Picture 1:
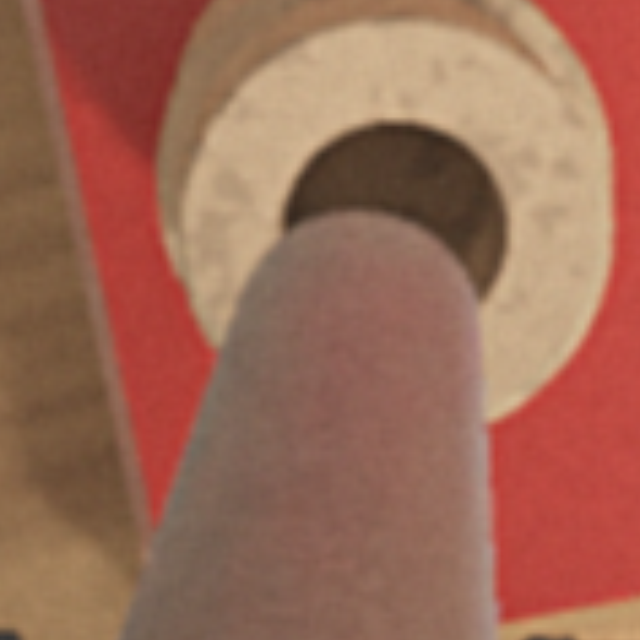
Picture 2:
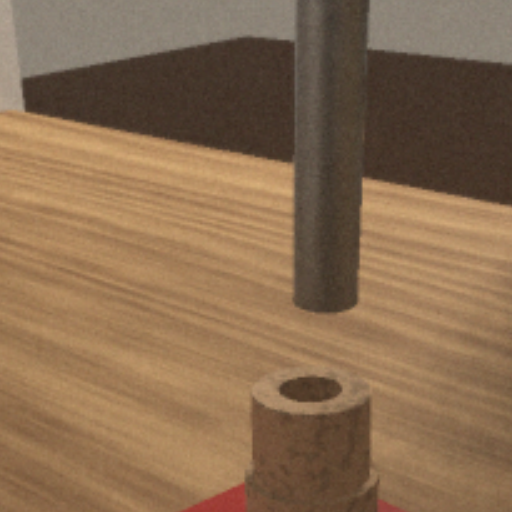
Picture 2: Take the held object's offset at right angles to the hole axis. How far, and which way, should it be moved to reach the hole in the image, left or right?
3.3 mm left

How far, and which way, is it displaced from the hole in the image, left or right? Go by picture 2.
3.3 mm right

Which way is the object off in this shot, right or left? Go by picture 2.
It's off to the right.

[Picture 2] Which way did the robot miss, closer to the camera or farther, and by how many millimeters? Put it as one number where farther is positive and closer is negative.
-1.1 mm

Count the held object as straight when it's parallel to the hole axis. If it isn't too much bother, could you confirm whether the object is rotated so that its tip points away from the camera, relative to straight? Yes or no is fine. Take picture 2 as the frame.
Yes

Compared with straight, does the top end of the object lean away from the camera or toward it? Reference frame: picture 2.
toward

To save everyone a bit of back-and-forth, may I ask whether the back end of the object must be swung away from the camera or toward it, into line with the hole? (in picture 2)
Away

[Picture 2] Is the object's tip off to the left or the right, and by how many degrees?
The left, 2°

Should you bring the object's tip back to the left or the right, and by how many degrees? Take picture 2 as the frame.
The right, 2°
